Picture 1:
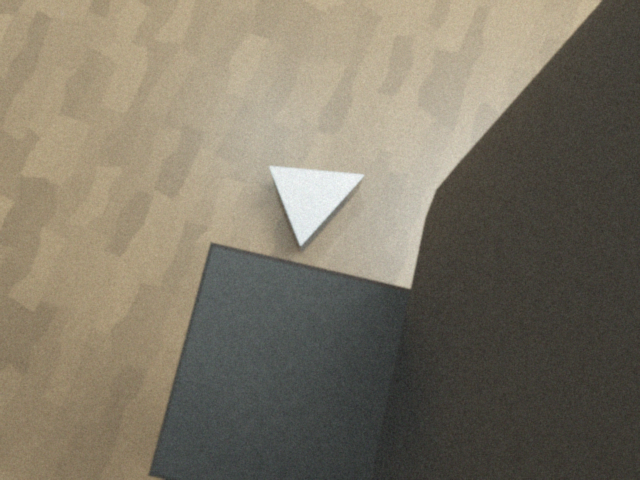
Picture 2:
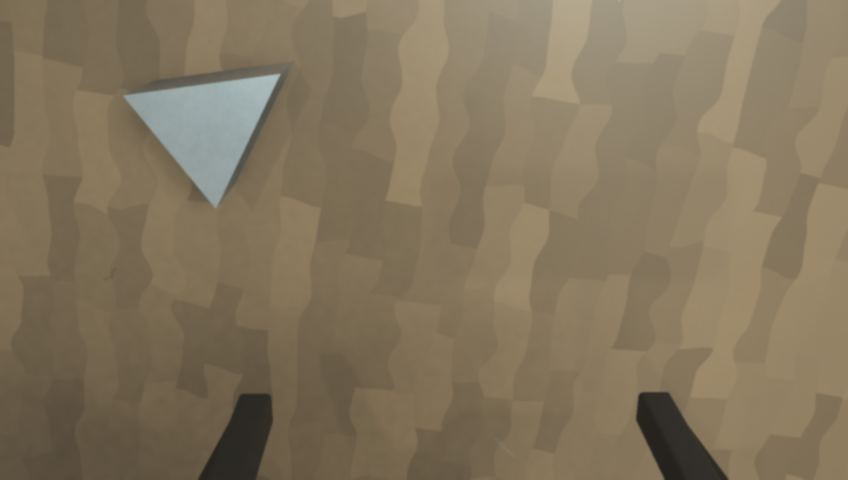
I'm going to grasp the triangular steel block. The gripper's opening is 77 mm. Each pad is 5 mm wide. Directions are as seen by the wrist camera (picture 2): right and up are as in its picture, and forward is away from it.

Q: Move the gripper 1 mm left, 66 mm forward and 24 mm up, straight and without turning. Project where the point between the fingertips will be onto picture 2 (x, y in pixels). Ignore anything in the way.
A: [442, 278]

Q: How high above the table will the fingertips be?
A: -15 mm

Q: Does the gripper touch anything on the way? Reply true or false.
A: true
